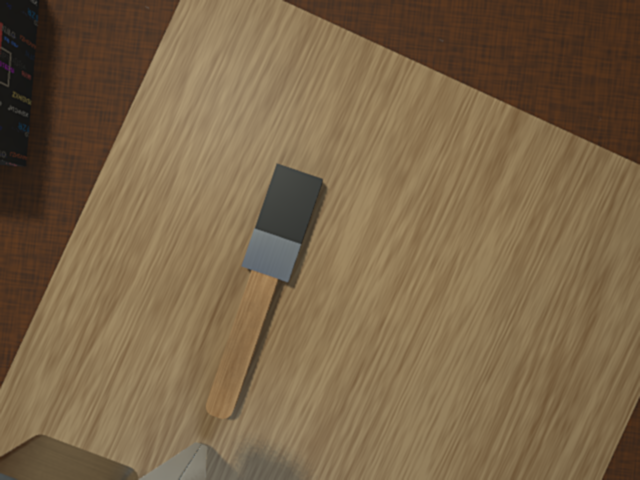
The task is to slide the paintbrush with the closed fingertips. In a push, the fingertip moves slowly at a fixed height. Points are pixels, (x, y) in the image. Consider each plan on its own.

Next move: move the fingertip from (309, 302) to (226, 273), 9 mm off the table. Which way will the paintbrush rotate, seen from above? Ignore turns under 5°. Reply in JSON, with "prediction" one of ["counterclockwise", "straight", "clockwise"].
{"prediction": "clockwise"}

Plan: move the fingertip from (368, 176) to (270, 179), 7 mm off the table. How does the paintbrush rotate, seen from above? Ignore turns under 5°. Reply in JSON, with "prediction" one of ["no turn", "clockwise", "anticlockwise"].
{"prediction": "anticlockwise"}

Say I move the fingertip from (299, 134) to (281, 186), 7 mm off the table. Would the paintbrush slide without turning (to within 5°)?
Yes.
